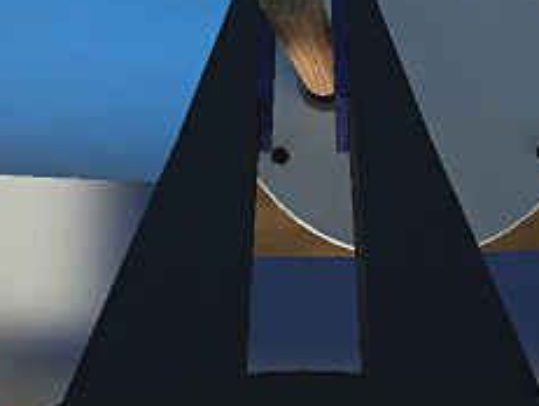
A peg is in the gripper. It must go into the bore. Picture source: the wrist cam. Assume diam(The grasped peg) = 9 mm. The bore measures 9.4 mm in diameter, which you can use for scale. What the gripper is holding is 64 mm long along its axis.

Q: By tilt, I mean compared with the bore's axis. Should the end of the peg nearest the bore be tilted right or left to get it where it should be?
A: left
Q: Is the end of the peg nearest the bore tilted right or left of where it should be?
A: right
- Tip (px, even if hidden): [324, 76]
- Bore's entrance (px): [326, 83]
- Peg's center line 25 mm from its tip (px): [313, 50]
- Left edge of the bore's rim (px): [305, 83]
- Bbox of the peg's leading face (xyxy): [307, 59, 341, 92]
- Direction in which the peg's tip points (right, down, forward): [0.11, 0.28, 0.95]
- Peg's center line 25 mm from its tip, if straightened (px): [327, 51]
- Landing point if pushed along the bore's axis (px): [323, 82]
